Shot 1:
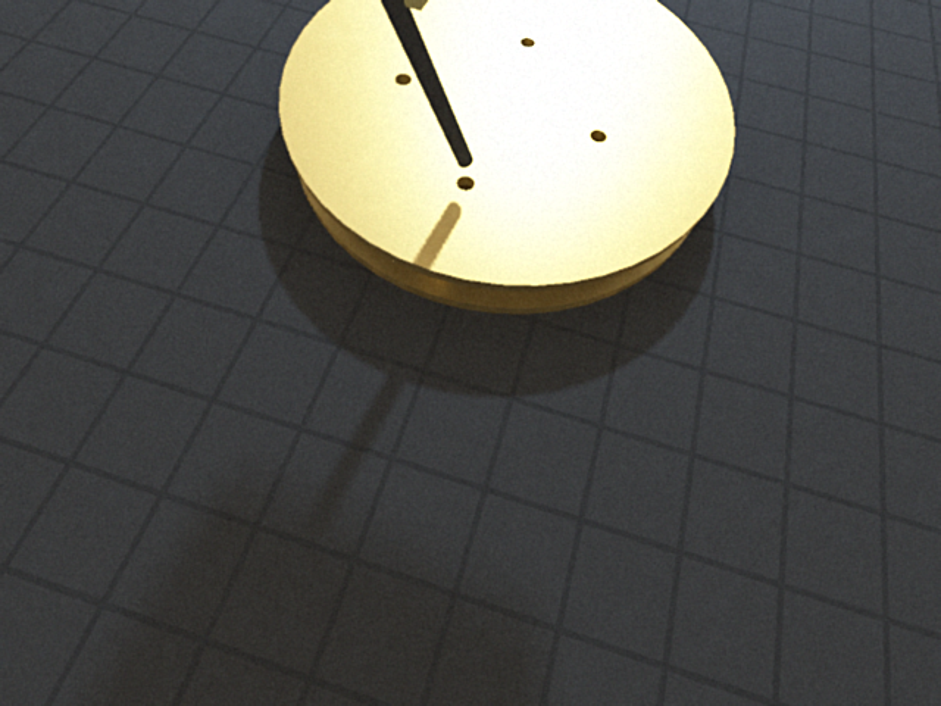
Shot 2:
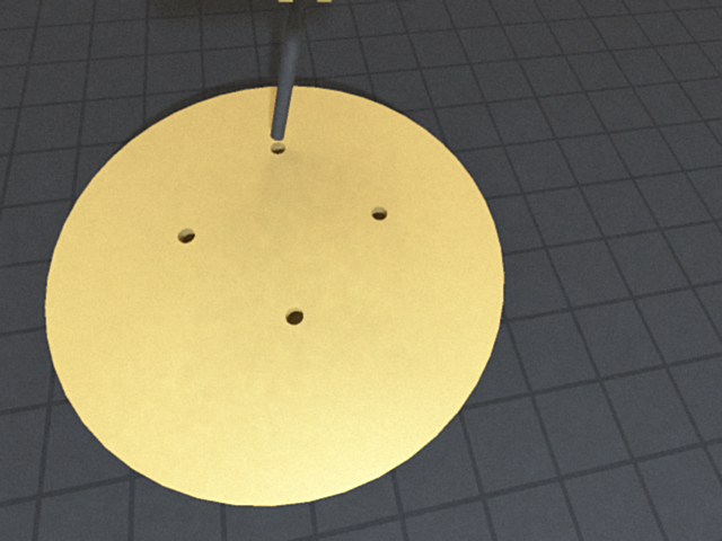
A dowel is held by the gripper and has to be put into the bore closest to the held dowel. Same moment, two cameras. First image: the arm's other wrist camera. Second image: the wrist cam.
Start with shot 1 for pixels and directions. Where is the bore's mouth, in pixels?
(465, 183)
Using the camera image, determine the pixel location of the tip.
(466, 162)
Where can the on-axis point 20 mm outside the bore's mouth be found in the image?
(468, 132)
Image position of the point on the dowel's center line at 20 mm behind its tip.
(443, 111)
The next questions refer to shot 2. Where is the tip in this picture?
(277, 137)
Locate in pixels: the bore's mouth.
(278, 148)
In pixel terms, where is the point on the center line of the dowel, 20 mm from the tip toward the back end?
(284, 88)
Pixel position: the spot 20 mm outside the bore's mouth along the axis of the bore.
(269, 109)
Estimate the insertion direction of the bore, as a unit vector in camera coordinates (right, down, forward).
[-0.05, 0.38, 0.92]
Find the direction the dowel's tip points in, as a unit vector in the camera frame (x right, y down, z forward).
[-0.31, 0.55, 0.78]
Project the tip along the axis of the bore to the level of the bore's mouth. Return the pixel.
(279, 150)
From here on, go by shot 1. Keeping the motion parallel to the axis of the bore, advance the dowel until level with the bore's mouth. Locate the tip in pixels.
(465, 179)
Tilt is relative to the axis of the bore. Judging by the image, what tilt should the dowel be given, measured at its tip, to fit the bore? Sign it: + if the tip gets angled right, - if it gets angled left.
-19.3°
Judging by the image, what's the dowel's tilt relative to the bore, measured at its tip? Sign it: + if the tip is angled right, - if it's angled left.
19.3°
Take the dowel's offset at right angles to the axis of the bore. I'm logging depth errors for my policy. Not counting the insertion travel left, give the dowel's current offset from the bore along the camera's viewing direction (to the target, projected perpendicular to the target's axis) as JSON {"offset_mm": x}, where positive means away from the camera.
{"offset_mm": 1.4}
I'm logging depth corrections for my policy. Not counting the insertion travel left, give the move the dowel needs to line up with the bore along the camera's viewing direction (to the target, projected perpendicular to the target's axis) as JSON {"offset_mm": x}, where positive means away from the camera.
{"offset_mm": -1.4}
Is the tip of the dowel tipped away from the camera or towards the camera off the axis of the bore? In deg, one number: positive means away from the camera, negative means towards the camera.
4.8
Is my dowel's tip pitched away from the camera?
Yes.
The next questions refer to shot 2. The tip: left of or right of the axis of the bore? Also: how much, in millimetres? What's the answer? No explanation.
0.5 mm right
